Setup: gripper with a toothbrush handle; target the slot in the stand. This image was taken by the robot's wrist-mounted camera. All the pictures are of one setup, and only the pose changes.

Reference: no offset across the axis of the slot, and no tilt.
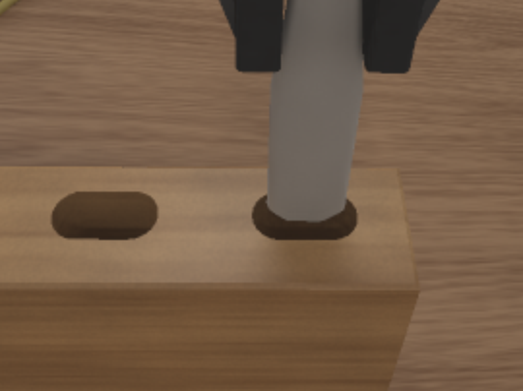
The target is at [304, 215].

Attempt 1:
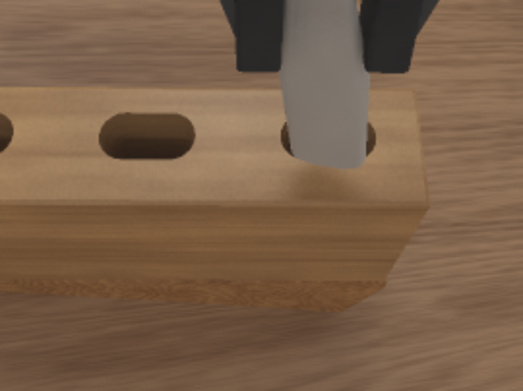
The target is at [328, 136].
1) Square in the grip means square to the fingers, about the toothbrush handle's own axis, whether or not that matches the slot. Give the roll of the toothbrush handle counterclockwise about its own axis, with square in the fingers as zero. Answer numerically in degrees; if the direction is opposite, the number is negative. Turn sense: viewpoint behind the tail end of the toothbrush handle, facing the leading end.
-12
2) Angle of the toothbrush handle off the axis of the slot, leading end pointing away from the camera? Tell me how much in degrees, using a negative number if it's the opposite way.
2
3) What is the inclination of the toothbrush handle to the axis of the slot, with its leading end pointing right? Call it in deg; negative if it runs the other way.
6
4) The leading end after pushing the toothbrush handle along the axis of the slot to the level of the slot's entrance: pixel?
[326, 167]
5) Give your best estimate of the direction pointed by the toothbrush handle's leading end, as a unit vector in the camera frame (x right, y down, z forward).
[0.09, 0.52, 0.85]

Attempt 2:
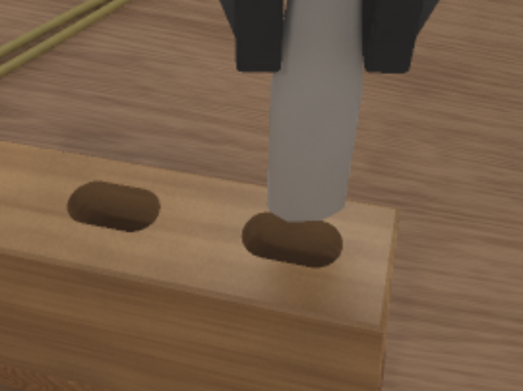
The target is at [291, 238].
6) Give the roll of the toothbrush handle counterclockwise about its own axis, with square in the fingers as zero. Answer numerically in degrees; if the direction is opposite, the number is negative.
3
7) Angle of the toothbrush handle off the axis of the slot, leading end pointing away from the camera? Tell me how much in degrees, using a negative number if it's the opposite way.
1
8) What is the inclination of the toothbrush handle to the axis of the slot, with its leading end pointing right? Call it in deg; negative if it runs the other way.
-4
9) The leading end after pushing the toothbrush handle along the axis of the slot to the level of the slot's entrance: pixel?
[305, 236]
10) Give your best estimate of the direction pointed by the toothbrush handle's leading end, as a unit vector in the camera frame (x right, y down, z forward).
[-0.02, 0.73, 0.68]

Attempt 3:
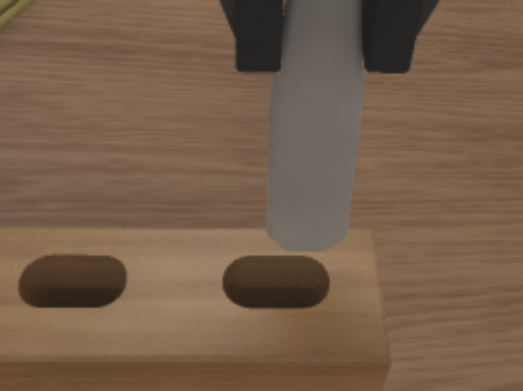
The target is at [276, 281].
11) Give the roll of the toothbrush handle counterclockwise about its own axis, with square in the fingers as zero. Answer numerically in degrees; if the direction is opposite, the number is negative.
0
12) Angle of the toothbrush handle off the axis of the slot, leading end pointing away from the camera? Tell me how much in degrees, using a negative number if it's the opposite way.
-9
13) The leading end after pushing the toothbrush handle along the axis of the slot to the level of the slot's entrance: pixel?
[303, 267]
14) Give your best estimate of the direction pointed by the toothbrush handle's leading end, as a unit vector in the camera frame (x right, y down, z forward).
[-0.02, 0.83, 0.56]

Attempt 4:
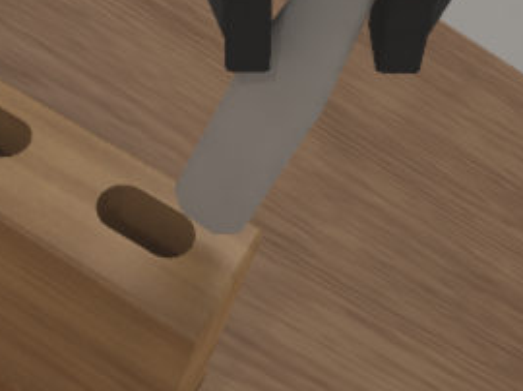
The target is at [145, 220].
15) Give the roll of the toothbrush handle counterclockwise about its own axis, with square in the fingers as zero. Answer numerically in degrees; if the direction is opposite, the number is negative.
-25
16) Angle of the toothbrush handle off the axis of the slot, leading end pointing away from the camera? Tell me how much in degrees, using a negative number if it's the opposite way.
-3
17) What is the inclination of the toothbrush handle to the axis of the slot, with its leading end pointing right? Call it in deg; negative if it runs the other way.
-9
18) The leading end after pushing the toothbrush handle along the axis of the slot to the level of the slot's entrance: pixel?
[196, 235]
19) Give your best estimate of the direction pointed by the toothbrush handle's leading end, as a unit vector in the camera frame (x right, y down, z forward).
[-0.40, 0.72, 0.57]

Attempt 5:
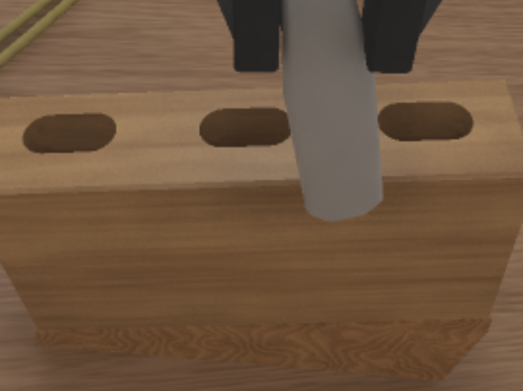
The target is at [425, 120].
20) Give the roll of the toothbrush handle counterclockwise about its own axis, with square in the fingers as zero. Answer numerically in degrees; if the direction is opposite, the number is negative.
7
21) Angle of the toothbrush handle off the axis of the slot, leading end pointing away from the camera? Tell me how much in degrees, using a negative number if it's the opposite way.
1
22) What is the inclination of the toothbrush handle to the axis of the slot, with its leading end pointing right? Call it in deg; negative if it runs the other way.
6
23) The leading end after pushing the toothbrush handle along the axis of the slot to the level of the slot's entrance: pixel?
[345, 213]
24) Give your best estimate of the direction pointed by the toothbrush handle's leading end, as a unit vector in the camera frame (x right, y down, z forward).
[0.15, 0.72, 0.68]

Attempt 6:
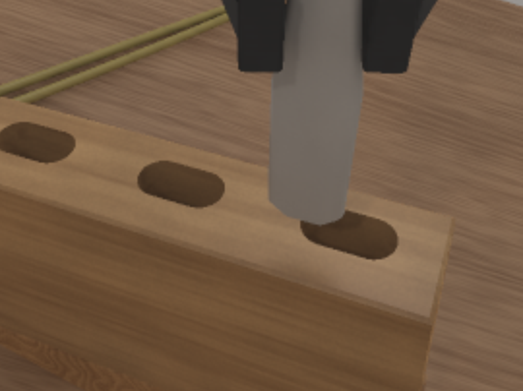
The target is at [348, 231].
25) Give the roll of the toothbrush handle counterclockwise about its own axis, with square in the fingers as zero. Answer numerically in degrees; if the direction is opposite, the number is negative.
-18
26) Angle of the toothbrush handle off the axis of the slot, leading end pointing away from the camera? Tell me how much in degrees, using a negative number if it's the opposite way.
8
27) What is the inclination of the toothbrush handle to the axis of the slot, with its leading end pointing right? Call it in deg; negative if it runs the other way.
-3
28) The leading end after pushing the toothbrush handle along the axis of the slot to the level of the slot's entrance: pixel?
[304, 249]
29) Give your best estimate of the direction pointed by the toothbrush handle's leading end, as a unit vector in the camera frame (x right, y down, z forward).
[-0.02, 0.73, 0.68]

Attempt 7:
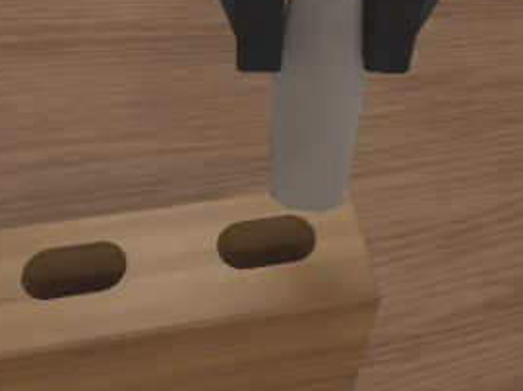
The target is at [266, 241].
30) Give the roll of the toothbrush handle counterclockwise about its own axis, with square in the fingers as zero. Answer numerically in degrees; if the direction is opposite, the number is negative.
-8
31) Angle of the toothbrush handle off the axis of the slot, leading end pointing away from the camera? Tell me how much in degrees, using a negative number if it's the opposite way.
1
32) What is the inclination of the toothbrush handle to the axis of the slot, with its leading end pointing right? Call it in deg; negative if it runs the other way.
1
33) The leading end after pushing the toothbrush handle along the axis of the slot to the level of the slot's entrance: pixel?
[301, 233]
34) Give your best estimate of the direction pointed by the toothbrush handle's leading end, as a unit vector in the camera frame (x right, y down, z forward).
[-0.01, 0.70, 0.72]
